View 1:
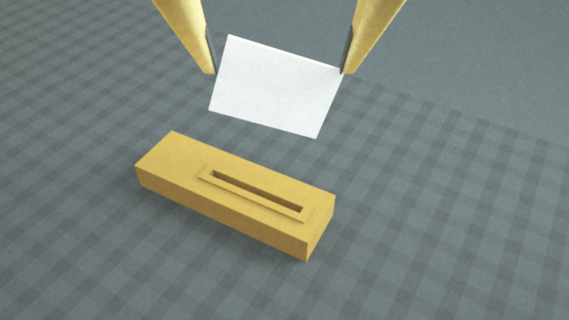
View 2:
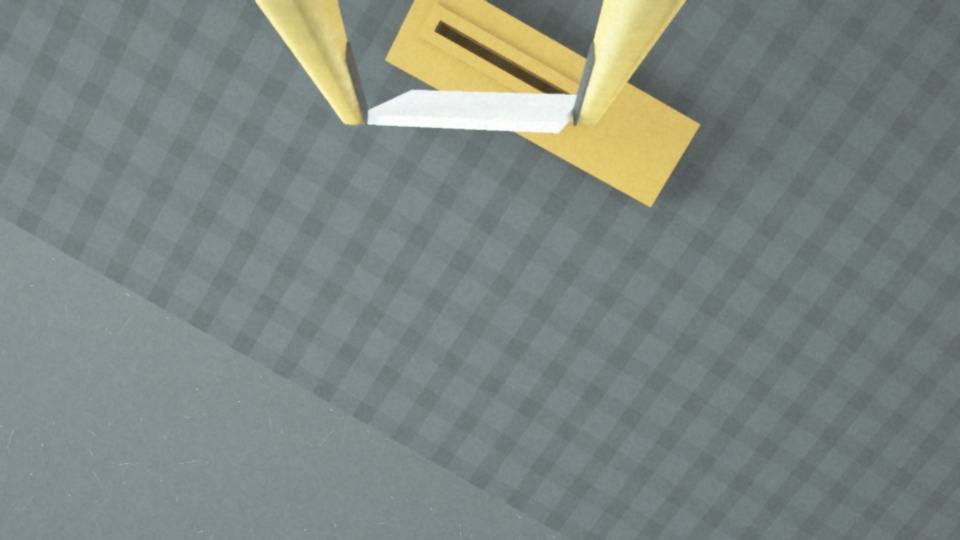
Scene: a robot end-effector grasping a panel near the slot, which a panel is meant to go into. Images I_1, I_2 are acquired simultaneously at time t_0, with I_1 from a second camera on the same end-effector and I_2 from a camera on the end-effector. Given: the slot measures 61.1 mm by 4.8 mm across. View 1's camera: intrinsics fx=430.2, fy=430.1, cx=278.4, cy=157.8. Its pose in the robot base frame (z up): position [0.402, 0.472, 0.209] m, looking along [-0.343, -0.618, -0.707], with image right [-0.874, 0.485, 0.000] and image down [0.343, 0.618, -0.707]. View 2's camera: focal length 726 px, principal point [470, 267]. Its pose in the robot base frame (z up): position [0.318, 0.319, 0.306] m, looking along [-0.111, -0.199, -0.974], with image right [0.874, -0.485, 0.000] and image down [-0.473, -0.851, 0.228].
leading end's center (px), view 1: [263, 123]
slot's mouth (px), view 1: [254, 190]
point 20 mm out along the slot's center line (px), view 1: [252, 166]
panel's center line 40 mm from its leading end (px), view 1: [287, 54]
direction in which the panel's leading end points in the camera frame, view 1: [-0.31, 0.79, 0.53]
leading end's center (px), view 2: [495, 96]
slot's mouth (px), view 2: [508, 65]
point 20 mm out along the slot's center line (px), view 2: [510, 63]
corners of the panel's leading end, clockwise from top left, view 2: [412, 90], [585, 95], [584, 103], [412, 97]
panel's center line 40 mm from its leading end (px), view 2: [455, 122]
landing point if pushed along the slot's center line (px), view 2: [492, 96]
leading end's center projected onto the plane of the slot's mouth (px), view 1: [265, 175]
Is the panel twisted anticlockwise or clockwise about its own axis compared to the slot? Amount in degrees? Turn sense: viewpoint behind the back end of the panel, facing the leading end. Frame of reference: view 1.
anticlockwise, 28.4°
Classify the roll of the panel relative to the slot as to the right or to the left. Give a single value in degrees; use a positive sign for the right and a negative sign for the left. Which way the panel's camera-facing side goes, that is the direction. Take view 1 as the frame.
+28.4
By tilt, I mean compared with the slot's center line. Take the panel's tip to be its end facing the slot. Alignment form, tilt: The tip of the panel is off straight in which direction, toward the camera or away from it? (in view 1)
The tip is off straight by 9.7° toward the camera.
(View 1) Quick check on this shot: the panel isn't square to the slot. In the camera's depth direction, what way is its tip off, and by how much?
Toward the camera, 9.7°
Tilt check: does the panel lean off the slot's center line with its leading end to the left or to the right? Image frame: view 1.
left
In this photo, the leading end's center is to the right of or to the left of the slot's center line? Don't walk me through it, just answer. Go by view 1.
right
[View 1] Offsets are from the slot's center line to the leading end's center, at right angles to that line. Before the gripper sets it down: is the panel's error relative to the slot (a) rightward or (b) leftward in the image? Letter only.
a
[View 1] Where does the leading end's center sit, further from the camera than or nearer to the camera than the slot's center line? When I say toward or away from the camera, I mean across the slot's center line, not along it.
further
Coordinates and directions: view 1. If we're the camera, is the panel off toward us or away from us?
away from us
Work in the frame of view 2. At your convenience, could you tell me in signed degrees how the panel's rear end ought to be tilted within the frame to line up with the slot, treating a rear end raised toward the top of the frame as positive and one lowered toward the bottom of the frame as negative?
+10.4°
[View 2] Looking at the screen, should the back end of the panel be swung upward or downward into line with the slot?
upward
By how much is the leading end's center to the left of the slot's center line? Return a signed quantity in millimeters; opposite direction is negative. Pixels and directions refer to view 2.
+6.0
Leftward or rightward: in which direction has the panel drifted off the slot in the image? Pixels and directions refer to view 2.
Leftward
